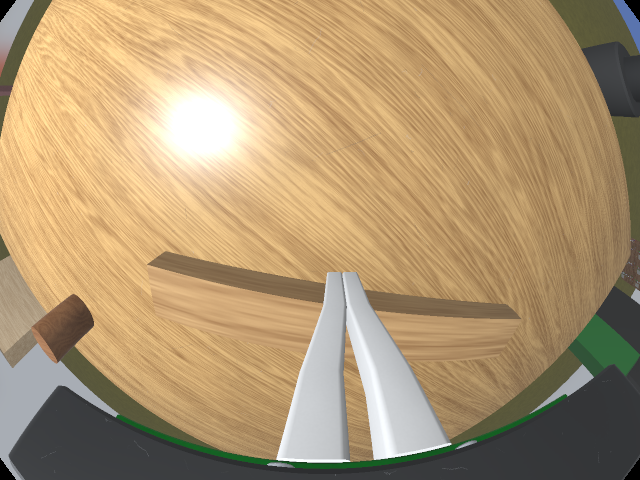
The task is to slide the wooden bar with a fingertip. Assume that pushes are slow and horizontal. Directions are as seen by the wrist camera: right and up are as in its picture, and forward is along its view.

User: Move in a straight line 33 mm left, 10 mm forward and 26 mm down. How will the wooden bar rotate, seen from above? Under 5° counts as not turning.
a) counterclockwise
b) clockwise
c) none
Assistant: a

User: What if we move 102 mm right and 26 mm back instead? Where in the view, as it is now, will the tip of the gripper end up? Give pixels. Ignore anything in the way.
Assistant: [522, 280]

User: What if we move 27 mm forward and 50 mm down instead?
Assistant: [337, 345]

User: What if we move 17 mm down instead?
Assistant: [341, 313]

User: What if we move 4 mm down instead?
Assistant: [341, 290]

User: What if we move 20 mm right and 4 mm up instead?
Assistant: [378, 274]
